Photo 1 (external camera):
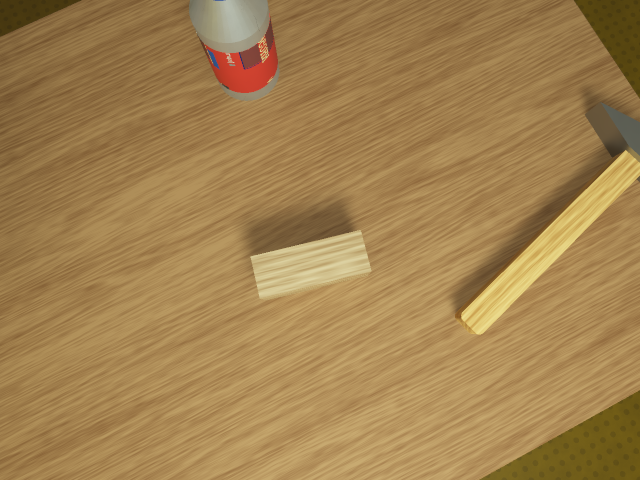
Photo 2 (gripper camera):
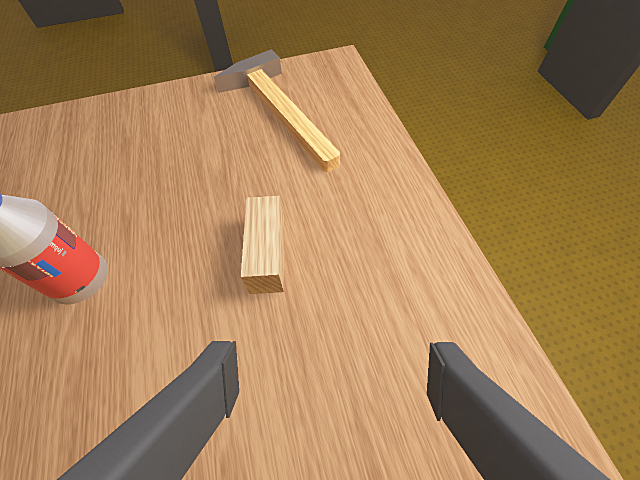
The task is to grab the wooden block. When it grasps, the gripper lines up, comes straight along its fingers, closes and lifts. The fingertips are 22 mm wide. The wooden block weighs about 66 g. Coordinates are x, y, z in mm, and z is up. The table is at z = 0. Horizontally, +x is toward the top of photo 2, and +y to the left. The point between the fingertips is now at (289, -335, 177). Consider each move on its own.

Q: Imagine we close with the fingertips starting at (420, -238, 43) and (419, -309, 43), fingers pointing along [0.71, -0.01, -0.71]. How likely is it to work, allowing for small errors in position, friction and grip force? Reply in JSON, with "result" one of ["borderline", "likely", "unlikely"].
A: {"result": "borderline"}

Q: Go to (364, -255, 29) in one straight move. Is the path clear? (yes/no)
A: yes

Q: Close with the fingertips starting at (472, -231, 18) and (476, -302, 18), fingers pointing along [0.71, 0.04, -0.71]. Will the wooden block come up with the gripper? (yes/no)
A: yes

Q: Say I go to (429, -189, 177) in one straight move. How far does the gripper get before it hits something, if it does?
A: All the way

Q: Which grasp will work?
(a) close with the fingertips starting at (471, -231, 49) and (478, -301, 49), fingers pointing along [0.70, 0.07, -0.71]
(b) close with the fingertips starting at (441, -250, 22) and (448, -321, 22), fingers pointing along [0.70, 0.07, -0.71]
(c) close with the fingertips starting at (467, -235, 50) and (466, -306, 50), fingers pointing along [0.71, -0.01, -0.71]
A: (b)

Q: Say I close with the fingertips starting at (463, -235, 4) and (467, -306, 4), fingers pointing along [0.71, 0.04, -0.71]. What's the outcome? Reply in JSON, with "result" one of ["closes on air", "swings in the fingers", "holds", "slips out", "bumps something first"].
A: {"result": "bumps something first"}
